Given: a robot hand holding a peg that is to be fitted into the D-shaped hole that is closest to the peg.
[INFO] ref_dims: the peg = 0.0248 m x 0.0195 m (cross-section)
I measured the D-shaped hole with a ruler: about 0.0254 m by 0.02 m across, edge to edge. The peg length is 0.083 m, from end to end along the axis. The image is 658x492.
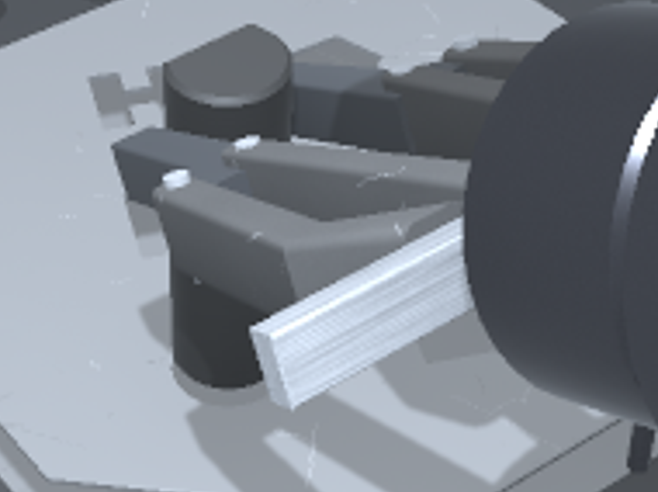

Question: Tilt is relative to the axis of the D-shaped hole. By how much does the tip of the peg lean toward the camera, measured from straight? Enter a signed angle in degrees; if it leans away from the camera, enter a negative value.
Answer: -4.4°
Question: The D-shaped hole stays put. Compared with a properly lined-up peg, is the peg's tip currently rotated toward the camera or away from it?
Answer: The tip is rotated 4.4° away from the camera.
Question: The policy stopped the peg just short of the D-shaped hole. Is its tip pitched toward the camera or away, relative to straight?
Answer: Its tip is pitched away from the camera.
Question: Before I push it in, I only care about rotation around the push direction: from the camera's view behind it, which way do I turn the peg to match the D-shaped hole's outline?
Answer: Clockwise
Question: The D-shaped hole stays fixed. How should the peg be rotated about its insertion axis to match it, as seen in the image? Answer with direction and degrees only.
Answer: clockwise 22.9 degrees
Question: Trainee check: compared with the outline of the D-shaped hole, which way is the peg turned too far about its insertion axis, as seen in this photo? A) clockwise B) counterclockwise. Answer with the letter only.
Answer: B
